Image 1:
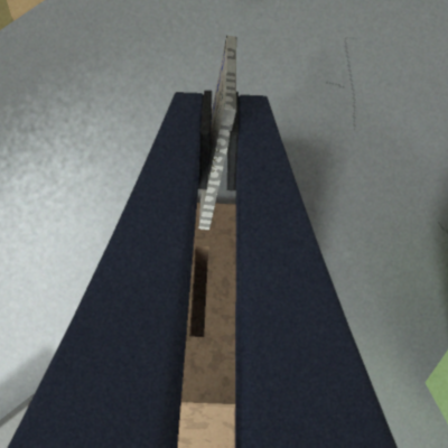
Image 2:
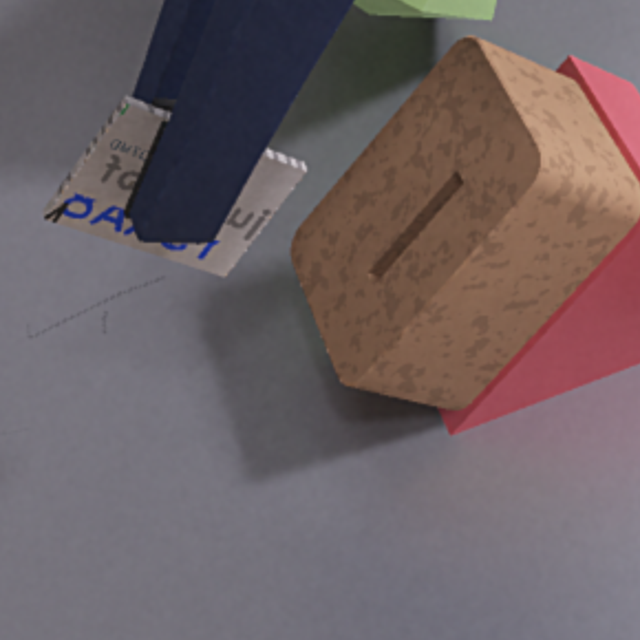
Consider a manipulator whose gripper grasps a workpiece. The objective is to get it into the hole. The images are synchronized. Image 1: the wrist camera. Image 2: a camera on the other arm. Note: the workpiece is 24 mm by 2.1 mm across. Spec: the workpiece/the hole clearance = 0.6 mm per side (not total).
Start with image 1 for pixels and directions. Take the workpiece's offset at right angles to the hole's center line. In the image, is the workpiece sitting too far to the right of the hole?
Yes
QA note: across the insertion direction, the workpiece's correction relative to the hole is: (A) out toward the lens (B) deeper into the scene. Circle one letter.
A
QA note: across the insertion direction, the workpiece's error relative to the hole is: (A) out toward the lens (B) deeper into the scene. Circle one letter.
B
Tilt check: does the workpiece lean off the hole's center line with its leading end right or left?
left
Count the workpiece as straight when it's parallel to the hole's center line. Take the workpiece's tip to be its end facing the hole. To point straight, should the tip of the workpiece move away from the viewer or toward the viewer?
away
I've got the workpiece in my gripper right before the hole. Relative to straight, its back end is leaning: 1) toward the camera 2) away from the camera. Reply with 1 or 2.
2
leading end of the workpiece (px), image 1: [206, 188]
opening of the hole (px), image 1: [199, 289]
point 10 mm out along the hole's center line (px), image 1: [200, 262]
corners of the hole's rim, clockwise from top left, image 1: [195, 246], [208, 246], [204, 337], [189, 336]
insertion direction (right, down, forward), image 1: [-0.04, 0.74, 0.67]
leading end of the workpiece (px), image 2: [265, 220]
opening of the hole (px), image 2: [414, 228]
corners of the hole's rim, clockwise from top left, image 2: [457, 169], [463, 183], [373, 286], [367, 272]
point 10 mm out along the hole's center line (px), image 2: [370, 214]
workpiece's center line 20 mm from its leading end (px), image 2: [154, 182]
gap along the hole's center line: 26 mm
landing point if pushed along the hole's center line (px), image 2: [385, 257]
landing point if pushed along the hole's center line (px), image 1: [204, 262]
